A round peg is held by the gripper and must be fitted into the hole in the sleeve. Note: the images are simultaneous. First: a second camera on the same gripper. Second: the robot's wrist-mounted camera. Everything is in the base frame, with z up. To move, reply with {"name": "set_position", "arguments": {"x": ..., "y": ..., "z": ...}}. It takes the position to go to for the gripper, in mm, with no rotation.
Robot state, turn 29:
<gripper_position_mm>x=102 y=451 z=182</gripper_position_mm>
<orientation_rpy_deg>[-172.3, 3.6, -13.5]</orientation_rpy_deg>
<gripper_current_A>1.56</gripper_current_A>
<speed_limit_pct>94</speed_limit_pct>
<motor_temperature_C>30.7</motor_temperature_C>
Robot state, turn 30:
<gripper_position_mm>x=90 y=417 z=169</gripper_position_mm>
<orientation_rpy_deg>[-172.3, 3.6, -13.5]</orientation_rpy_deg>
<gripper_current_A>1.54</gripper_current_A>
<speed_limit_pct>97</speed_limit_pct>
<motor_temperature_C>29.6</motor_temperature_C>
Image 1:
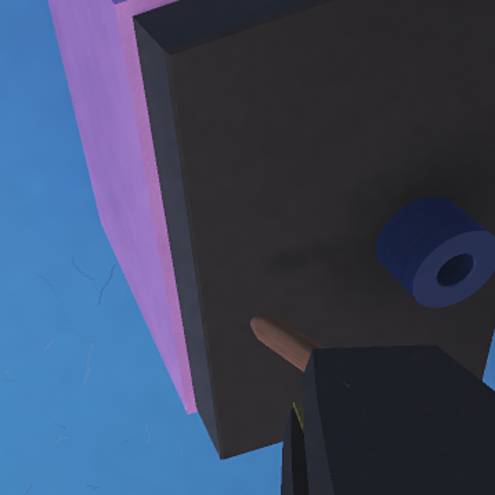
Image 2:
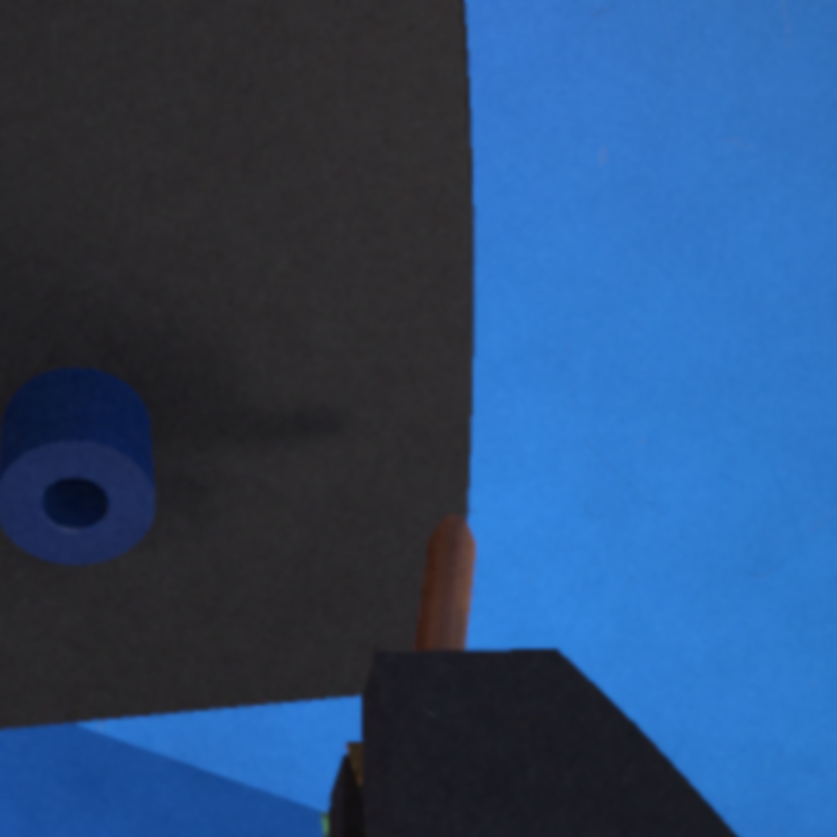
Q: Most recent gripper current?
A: 1.54 A
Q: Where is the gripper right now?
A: x=90 y=417 z=169
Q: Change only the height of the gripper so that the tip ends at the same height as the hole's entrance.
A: {"name": "set_position", "arguments": {"x": 90, "y": 417, "z": 166}}
